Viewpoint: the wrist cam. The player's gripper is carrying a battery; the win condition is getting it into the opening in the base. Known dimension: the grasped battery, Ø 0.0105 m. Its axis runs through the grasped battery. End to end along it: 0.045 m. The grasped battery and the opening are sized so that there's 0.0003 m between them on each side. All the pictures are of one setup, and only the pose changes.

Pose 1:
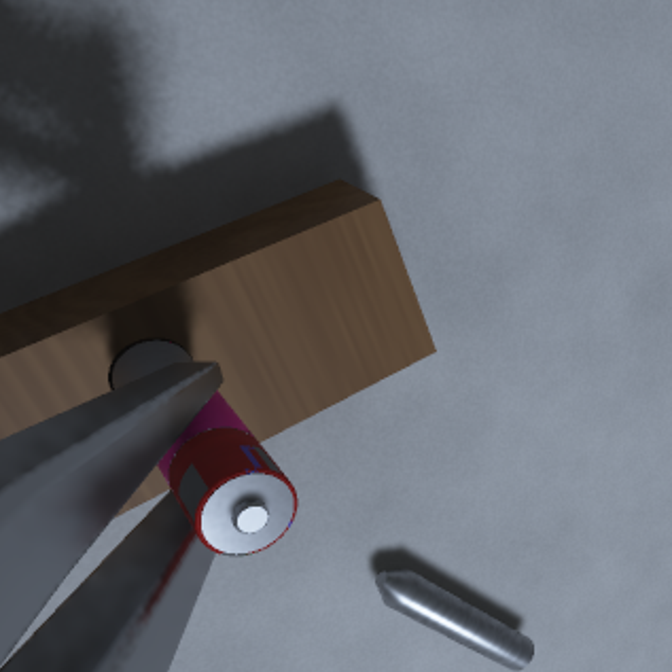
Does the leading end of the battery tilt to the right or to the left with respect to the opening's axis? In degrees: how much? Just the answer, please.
0°

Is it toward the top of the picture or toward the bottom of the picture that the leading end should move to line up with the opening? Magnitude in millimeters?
0.0 mm
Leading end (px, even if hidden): (154,374)
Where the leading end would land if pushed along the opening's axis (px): (153,374)

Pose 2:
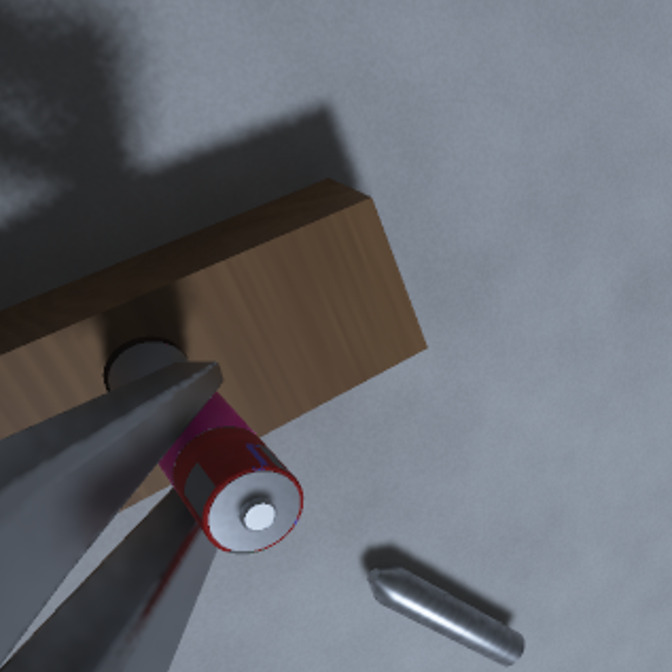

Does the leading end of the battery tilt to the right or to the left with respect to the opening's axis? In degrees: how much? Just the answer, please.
0°

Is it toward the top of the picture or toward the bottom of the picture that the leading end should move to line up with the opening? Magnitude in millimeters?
0.0 mm
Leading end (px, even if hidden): (150,376)
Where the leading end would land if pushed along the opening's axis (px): (148,373)

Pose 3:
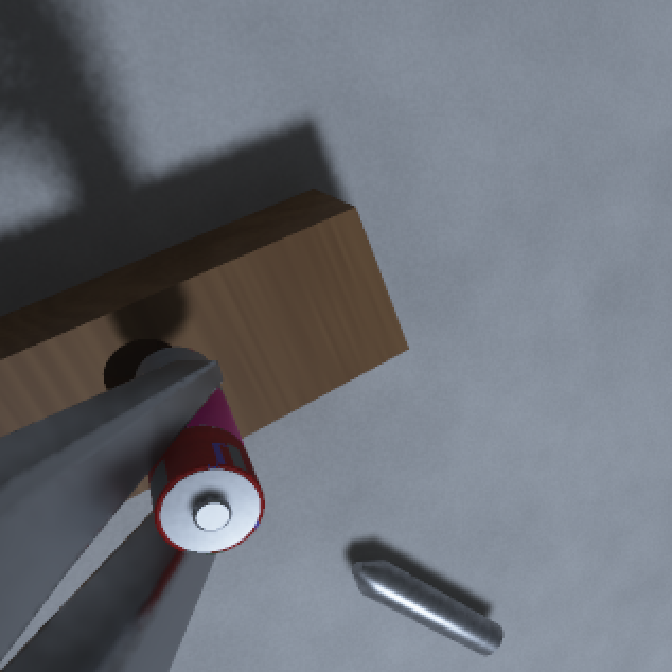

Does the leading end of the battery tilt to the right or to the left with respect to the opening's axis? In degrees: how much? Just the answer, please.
Right, 11°

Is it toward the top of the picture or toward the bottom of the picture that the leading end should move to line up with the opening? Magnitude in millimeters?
Down, 1.6 mm
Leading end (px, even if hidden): (176,380)
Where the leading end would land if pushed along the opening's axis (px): (156,360)

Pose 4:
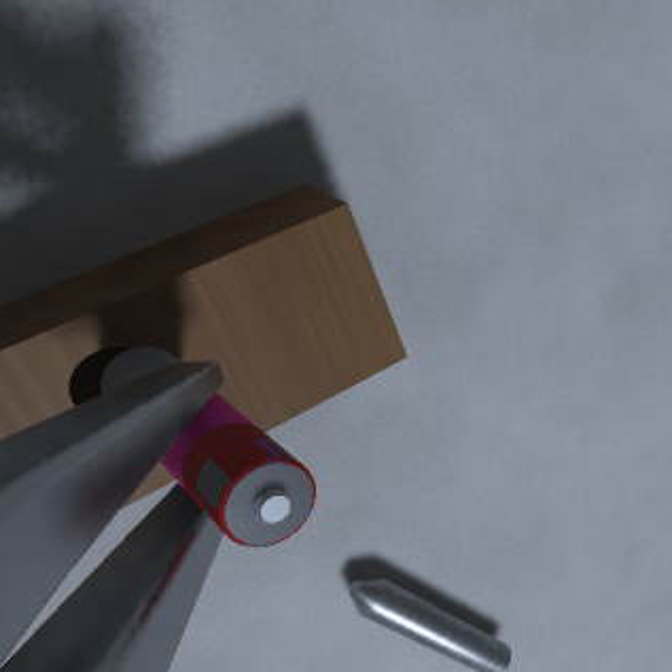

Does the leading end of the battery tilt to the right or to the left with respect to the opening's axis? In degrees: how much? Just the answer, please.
Left, 4°
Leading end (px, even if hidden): (142,381)
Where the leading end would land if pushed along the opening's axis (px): (141,380)
